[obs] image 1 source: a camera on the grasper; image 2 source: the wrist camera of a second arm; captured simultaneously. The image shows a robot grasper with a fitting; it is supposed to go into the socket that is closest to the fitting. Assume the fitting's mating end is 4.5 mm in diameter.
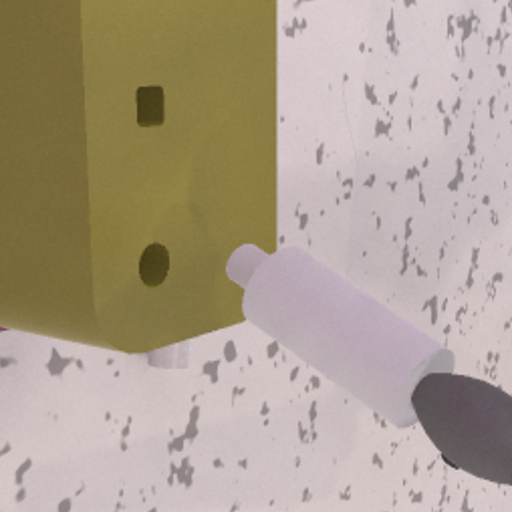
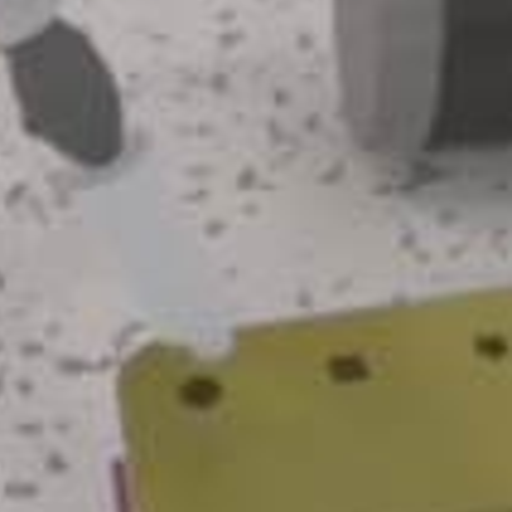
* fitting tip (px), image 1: [241, 261]
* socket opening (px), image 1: [155, 265]
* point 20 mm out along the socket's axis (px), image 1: [307, 292]
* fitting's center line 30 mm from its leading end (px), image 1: [449, 406]
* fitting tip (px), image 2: [214, 345]
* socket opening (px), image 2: [200, 391]
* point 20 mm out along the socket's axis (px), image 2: [192, 260]
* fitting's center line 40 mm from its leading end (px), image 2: [36, 39]
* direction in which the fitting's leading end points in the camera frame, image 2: [0.41, 0.67, 0.62]
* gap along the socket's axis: 10 mm
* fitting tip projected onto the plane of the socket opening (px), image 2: [217, 405]
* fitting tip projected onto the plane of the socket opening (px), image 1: [169, 248]
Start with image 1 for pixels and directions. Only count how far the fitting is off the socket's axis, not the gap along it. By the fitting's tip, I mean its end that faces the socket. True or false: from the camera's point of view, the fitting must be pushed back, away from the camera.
False
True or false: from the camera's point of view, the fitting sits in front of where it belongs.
False
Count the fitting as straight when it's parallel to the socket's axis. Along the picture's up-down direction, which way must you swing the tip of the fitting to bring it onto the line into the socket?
Downward
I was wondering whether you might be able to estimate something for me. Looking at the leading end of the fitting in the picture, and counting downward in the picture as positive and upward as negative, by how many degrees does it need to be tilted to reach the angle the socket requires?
+21°
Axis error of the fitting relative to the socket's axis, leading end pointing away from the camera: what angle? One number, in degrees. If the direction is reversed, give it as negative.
0
